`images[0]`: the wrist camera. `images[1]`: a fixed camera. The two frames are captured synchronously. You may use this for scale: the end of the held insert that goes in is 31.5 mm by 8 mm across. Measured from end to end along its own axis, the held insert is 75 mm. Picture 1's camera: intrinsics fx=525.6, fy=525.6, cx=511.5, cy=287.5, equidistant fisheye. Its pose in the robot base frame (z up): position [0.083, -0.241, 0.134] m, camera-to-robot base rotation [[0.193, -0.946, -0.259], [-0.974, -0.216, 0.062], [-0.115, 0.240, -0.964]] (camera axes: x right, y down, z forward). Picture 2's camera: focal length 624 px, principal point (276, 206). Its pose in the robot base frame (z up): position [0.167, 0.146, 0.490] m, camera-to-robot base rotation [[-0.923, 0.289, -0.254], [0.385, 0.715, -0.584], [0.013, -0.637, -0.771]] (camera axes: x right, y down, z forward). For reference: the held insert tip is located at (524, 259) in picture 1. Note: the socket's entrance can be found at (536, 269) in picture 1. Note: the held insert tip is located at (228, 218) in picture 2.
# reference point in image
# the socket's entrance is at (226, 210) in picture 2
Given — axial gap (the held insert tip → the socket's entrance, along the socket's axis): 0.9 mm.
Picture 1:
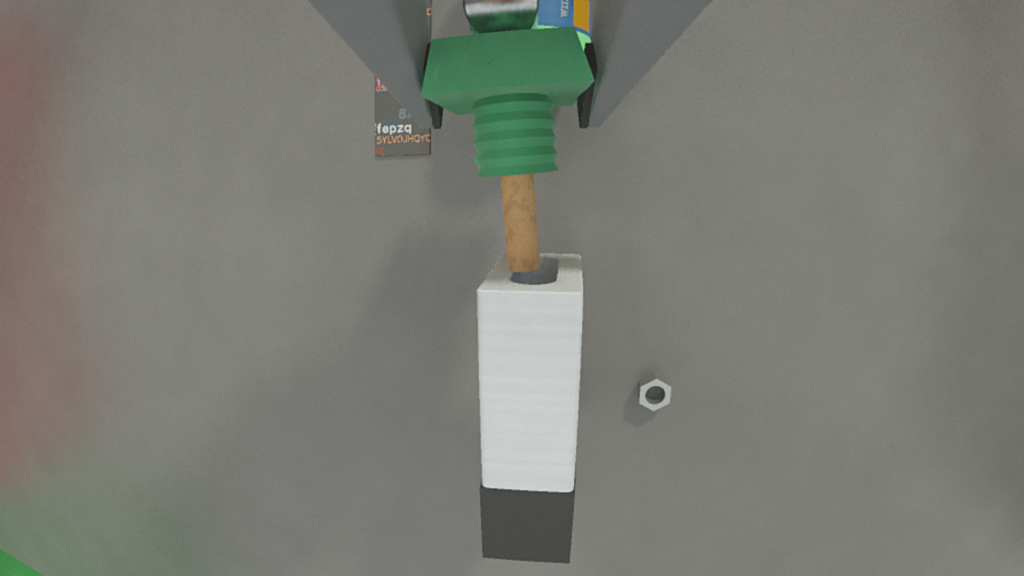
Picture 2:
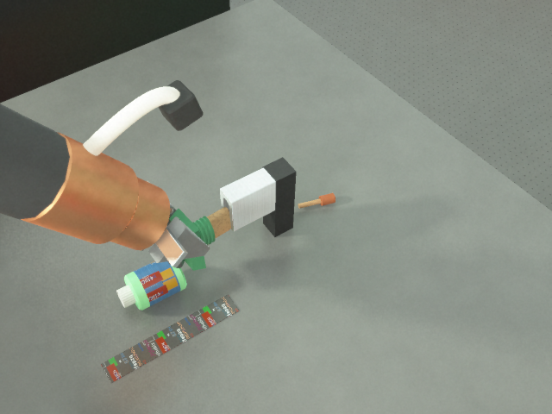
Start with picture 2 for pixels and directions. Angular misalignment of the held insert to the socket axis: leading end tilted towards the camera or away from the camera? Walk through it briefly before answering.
If it were straight, the held insert would be seen about 73° from end-on
It's seen about 70° from end-on
Its back end leans 73 - 70 = 3° towards the camera, so its leading end points away from the camera
Answer: away
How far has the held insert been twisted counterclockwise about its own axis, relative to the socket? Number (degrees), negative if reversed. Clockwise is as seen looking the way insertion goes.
5
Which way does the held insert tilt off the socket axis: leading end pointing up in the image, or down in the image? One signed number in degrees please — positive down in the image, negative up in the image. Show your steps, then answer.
Leading end at (228, 218)
30 mm back along its center line: (203, 232)
If it were straight, that would be at (202, 230)
The difference has a component of 1.7 px down in the image
At about 1.01 px/mm, that's 1.7 / 1.01 = 1.7 mm
Its back end leans asin(1.7 / 30) = 3° that way, so its leading end points up in the image
Answer: -3
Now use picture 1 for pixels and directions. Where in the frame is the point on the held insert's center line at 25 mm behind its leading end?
(517, 167)
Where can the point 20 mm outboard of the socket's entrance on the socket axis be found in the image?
(537, 191)
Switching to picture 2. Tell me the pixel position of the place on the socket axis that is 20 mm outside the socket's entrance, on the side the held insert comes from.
(209, 219)
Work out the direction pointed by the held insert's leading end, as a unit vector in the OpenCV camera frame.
[0.78, -0.47, 0.42]
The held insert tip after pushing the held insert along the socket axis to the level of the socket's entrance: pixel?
(228, 217)
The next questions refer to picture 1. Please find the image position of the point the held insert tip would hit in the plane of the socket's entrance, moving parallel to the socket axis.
(524, 263)
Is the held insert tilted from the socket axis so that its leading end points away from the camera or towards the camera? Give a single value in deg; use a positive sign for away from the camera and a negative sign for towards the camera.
0
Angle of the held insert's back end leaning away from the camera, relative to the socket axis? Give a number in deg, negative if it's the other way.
0
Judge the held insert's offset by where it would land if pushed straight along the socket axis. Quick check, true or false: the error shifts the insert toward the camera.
False
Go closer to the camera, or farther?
Closer.
